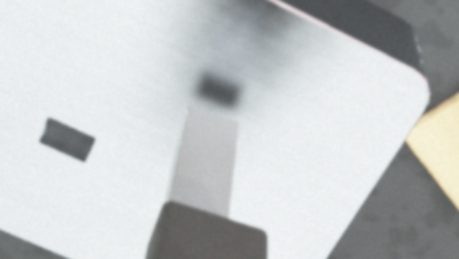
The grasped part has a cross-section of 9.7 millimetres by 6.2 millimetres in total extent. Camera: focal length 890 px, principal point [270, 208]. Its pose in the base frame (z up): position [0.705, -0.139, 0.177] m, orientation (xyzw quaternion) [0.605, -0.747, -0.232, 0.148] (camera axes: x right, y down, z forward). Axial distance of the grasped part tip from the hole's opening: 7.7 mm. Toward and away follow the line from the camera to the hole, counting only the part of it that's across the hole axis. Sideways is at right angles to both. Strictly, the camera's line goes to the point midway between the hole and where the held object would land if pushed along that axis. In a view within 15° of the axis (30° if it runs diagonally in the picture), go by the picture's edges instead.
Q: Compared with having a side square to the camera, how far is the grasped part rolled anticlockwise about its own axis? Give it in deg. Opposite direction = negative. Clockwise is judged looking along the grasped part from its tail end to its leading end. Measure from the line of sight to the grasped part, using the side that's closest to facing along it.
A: -10
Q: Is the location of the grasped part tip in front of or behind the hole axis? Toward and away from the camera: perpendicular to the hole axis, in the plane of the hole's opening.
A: in front
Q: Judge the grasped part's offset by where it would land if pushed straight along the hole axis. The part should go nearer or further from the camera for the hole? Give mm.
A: Further, 18.4 mm.
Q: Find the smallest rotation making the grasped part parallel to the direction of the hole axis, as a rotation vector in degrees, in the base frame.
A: [-1, 3, 0]
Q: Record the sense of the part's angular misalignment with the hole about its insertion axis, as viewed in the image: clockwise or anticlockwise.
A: anticlockwise
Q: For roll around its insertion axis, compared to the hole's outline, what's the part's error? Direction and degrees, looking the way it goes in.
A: Counterclockwise 6°
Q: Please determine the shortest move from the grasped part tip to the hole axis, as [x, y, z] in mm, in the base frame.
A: [-0.7, 29.6, 0.0]
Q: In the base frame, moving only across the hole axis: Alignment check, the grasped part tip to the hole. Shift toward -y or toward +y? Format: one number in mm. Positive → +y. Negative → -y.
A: 29.6
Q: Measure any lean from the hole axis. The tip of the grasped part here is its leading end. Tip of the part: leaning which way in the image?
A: Left
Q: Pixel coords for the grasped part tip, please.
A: [209, 127]
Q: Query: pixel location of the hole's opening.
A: [67, 140]
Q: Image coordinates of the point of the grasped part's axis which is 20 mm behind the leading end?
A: [198, 189]
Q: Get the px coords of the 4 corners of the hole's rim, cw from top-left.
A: [47, 115], [97, 137], [85, 164], [37, 142]
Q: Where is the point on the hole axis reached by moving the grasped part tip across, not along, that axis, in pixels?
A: [56, 159]
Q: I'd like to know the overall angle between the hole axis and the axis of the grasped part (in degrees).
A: 3°
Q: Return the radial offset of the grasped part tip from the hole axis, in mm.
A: 29.7 mm
